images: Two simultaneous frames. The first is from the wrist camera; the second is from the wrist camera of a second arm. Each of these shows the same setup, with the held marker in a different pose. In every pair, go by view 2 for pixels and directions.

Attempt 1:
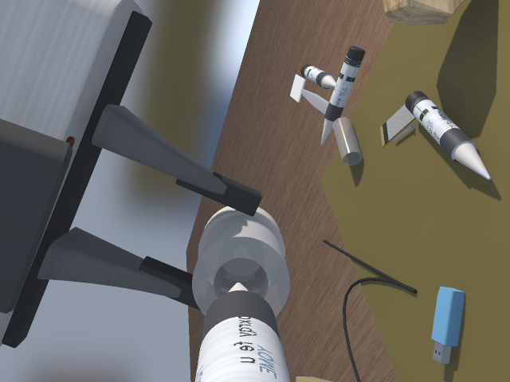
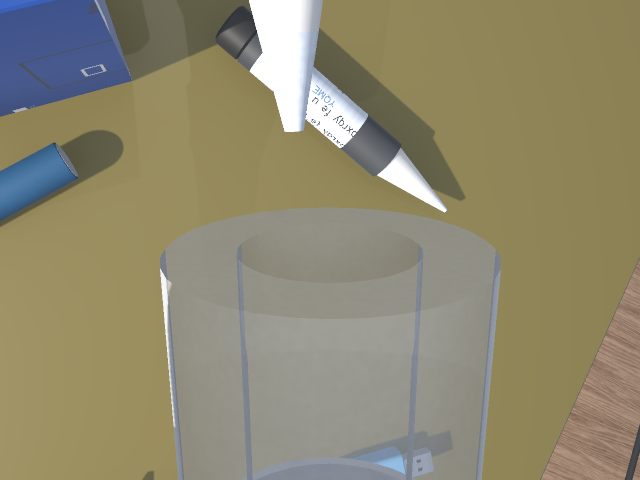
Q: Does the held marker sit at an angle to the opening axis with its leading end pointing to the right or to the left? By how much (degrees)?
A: 3° right
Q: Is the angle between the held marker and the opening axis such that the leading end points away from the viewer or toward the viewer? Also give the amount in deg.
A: 0°
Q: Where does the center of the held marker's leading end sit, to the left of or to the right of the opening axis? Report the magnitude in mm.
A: 3.1 mm left
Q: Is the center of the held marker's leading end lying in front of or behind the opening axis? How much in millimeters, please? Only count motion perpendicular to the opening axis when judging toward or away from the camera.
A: 2.0 mm in front
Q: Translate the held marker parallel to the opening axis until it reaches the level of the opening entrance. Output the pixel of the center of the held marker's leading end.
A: [296, 256]

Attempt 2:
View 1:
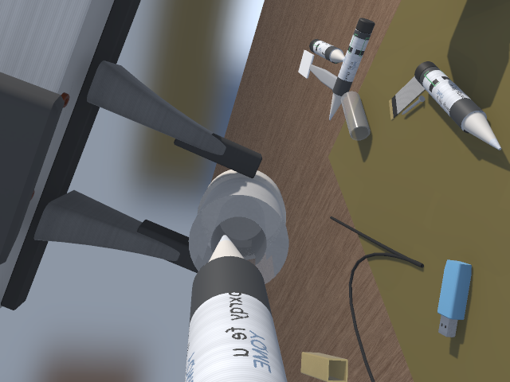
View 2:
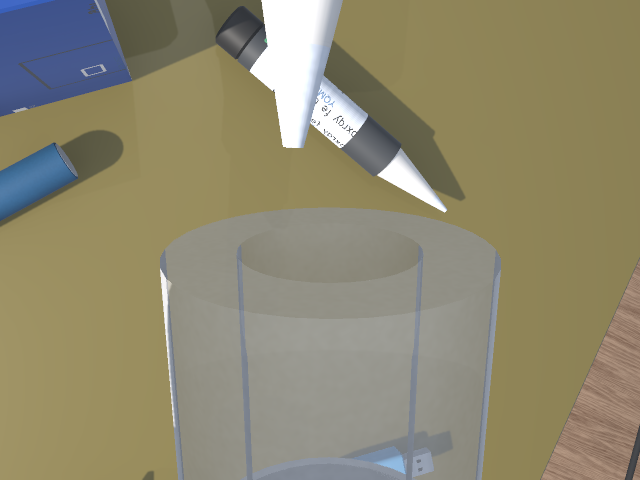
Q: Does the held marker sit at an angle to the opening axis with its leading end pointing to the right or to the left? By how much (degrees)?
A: 4° left
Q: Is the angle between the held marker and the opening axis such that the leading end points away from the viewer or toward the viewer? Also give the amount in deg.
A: 7° toward
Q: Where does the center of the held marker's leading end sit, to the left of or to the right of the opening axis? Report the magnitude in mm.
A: 3.1 mm left
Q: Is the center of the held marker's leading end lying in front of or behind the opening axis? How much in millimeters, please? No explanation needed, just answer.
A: 5.2 mm in front
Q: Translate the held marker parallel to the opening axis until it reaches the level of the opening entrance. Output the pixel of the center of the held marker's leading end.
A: [295, 268]

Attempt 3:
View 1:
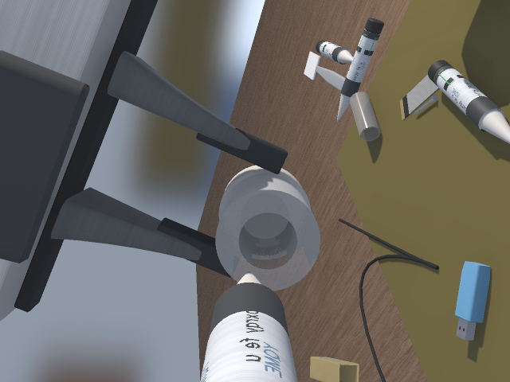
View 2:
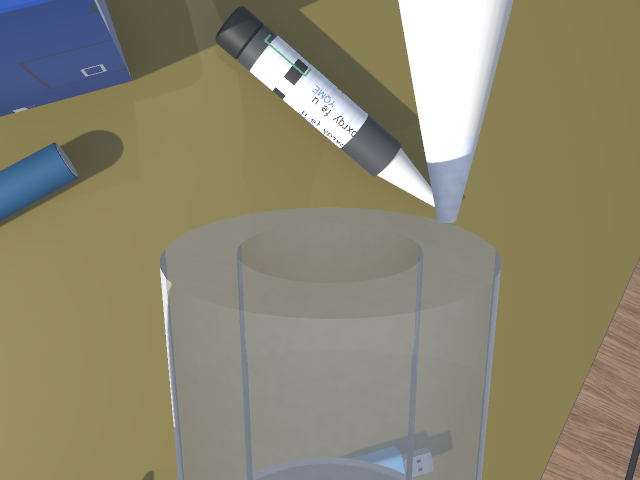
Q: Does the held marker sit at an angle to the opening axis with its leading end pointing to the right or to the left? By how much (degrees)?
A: 1° right
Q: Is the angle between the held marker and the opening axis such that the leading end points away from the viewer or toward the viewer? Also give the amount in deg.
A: 0°
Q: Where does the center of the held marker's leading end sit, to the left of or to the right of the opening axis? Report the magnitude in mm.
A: 10.6 mm right
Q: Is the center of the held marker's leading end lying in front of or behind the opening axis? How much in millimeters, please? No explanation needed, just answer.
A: 0.4 mm in front
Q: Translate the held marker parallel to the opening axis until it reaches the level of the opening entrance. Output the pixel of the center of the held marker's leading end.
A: [444, 254]

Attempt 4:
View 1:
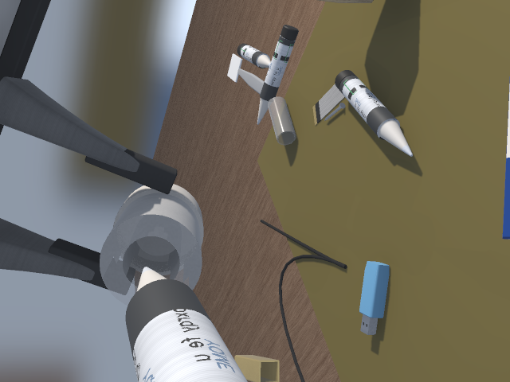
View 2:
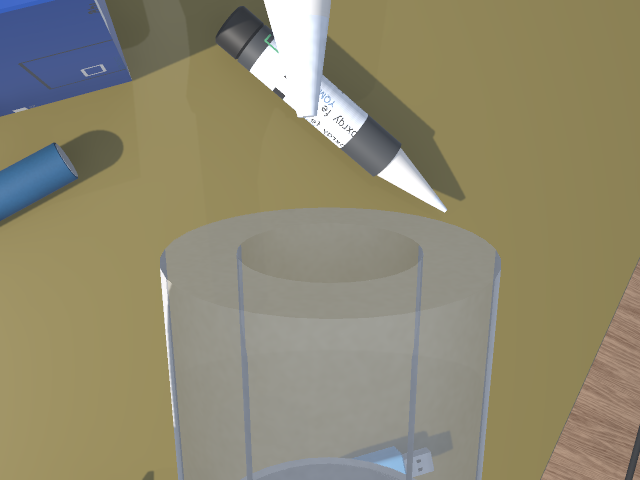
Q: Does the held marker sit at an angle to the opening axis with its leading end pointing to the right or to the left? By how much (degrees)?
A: 4° right
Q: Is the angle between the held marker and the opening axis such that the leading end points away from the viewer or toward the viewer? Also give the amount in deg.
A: 11° toward
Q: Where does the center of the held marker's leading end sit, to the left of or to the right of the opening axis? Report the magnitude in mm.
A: 2.0 mm left
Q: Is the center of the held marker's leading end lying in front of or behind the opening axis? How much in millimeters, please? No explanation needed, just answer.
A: 1.4 mm in front
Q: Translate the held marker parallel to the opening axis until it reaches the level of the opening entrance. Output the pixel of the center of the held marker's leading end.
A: [308, 253]

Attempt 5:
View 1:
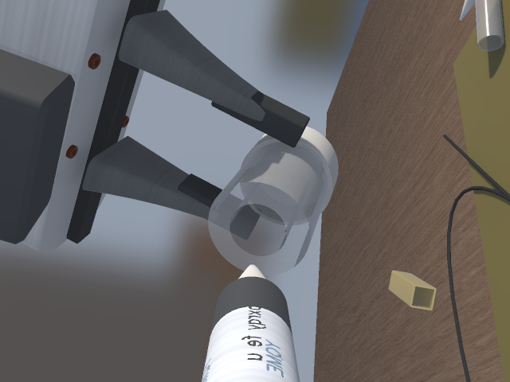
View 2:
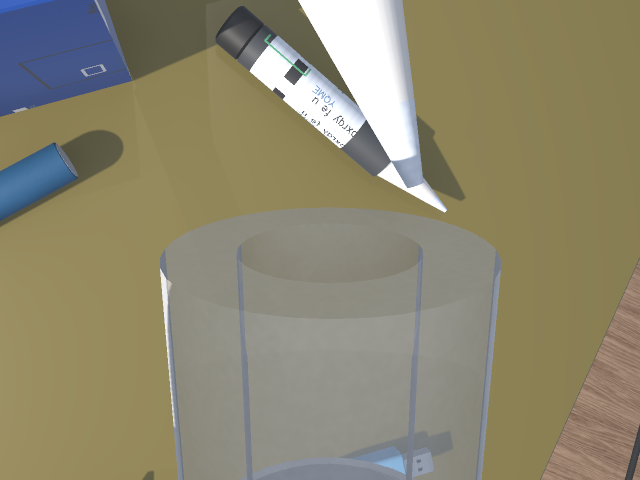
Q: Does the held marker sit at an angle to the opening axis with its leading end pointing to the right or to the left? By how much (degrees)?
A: 20° right
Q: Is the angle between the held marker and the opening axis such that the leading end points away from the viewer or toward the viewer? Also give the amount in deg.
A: 7° toward
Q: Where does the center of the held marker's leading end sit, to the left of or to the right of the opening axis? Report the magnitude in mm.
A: 7.9 mm right
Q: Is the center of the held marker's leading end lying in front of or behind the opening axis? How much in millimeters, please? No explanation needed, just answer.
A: 4.1 mm behind
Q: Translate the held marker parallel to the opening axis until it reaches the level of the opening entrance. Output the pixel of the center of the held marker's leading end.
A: [412, 237]

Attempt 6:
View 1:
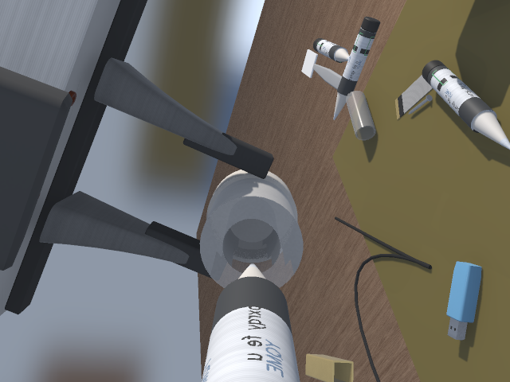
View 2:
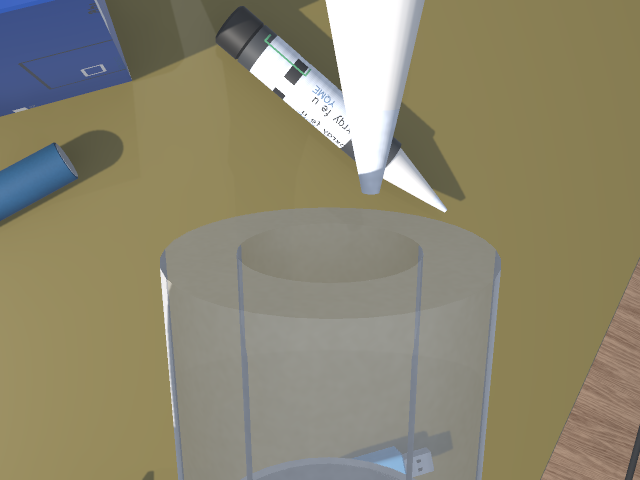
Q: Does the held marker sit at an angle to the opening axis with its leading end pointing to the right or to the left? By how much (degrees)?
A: 0°
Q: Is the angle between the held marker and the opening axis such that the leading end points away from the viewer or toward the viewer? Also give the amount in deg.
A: 0°
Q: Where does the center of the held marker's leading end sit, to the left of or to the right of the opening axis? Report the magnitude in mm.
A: 3.8 mm right
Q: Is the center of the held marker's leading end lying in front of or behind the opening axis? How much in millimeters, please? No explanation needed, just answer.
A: 2.2 mm behind
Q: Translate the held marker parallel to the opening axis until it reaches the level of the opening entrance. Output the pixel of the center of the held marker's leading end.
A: [369, 242]
